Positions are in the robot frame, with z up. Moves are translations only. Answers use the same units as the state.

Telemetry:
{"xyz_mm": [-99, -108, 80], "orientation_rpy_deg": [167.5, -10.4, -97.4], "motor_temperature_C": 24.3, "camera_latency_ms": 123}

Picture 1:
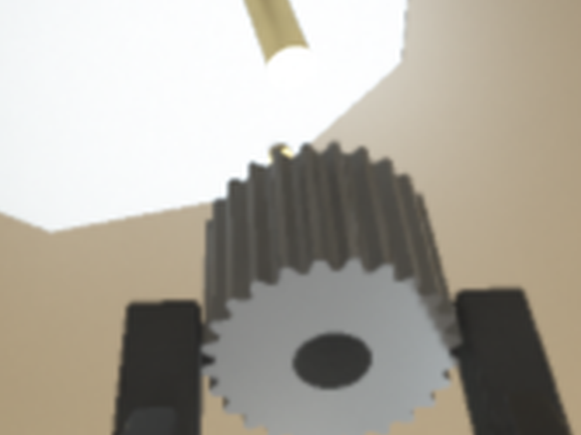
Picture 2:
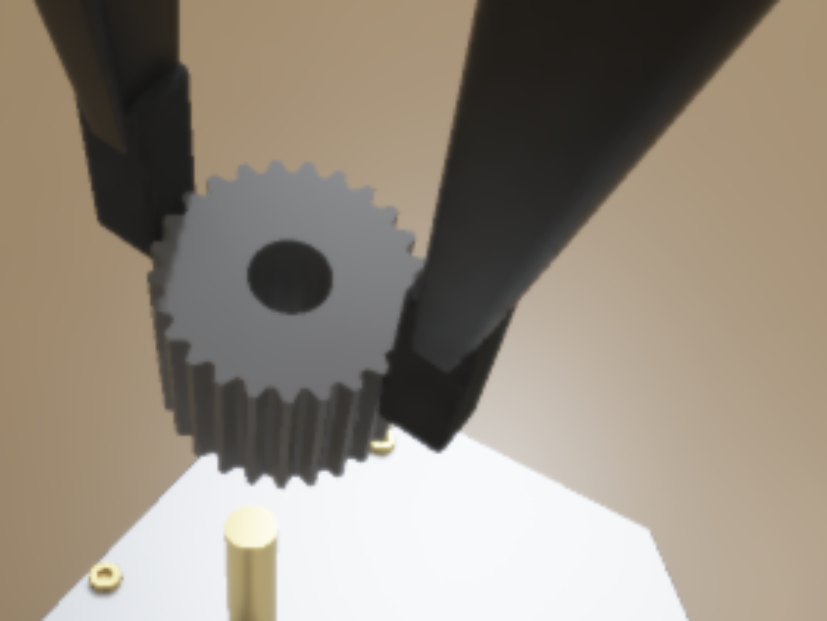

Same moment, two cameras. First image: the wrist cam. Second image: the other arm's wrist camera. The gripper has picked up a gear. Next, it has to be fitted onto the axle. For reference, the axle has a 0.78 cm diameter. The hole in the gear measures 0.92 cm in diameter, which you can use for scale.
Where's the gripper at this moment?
[-99, -108, 80]
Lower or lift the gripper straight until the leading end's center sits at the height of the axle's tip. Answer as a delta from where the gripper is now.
[0, 0, -33]
